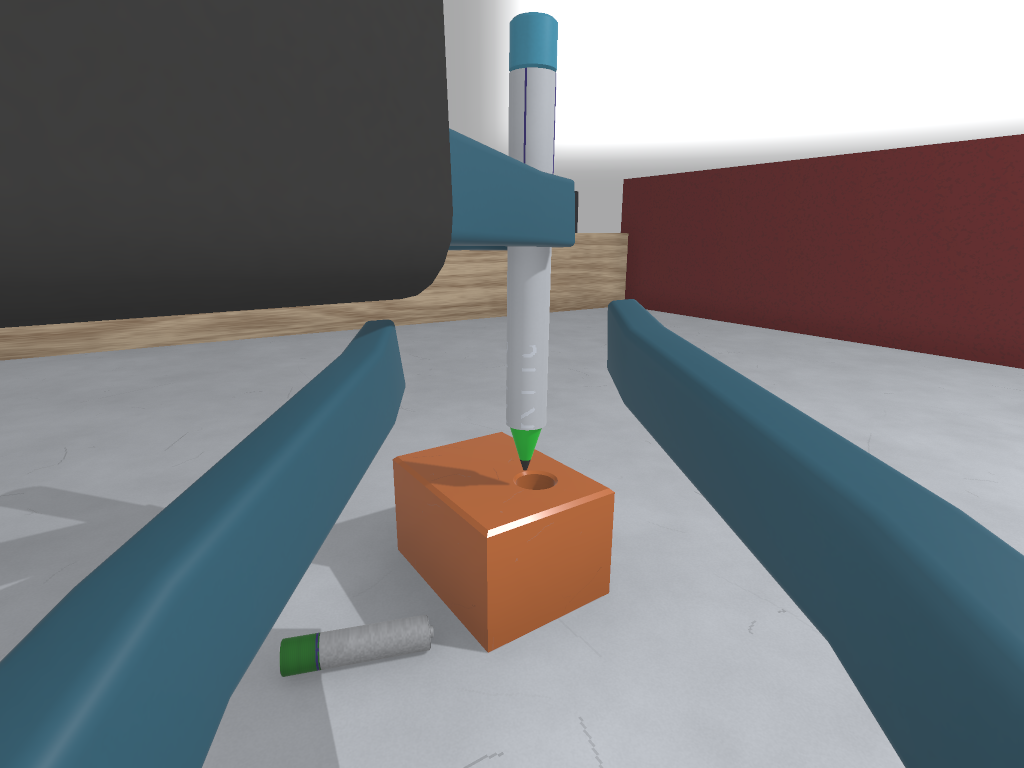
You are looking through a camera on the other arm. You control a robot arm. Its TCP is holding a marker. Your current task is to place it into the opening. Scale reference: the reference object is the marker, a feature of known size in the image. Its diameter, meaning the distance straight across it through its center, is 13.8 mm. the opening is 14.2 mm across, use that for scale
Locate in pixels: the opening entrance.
(535, 479)
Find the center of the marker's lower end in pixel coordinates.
(525, 469)
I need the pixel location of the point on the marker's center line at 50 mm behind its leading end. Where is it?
(527, 328)
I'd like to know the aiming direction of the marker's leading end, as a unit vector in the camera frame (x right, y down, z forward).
[-0.01, 0.96, 0.27]
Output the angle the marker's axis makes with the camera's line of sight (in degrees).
65 degrees
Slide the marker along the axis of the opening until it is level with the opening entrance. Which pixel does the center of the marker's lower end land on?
(524, 486)
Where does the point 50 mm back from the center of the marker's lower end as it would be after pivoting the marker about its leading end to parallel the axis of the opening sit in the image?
(526, 328)
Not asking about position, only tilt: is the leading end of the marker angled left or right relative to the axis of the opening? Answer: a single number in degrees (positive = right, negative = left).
-1
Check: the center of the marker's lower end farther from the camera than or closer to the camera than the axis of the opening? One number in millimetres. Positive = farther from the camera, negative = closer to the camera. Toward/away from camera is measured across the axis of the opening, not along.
-5
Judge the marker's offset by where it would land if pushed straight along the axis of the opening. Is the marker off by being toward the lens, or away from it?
Toward the lens, 5 mm.
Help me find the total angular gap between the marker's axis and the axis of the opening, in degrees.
1 degree
